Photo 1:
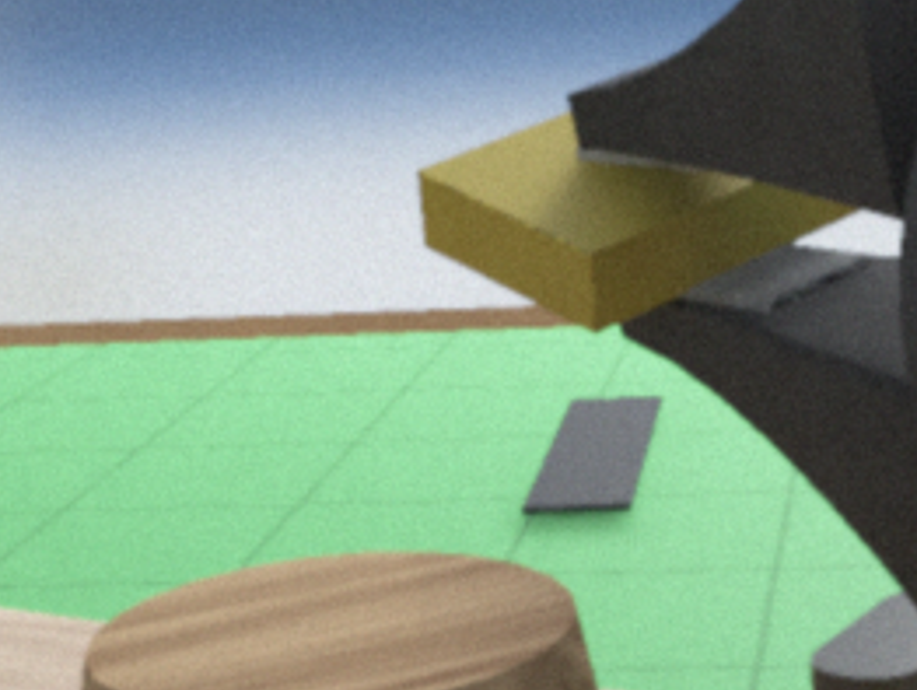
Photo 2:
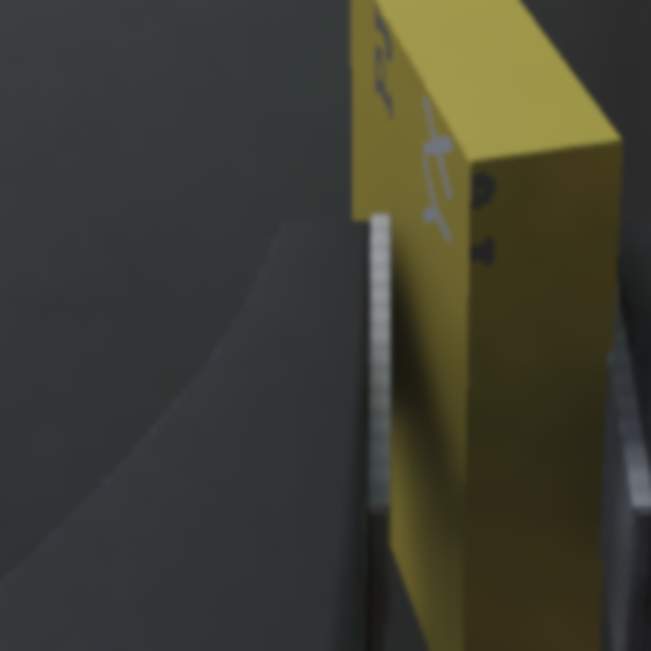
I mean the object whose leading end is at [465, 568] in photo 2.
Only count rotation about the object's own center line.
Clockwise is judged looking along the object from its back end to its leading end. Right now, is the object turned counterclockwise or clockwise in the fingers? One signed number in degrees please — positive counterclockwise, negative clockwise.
15
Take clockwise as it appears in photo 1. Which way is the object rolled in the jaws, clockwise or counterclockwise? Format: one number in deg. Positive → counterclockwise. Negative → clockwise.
-15
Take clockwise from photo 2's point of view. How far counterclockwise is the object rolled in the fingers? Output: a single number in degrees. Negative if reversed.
15
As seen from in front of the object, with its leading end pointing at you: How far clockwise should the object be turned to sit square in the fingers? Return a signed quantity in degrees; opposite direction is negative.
-15
